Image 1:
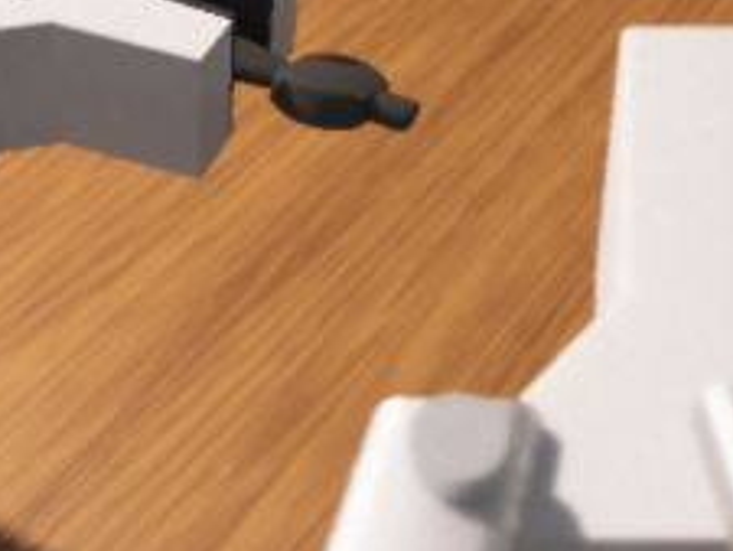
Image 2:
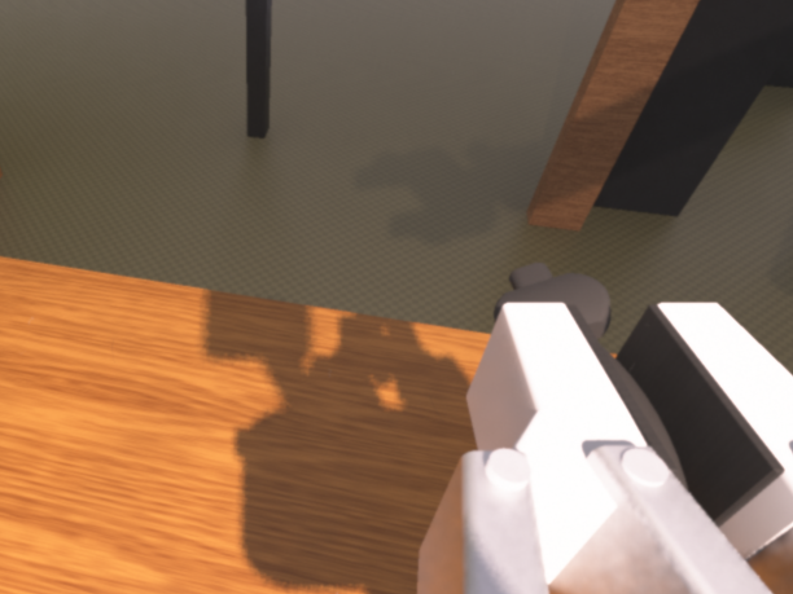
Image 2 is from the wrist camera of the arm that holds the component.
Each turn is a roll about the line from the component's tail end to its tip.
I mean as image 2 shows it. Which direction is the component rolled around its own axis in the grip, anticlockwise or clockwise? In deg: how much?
Anticlockwise, 25.1°
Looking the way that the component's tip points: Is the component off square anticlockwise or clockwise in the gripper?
Anticlockwise
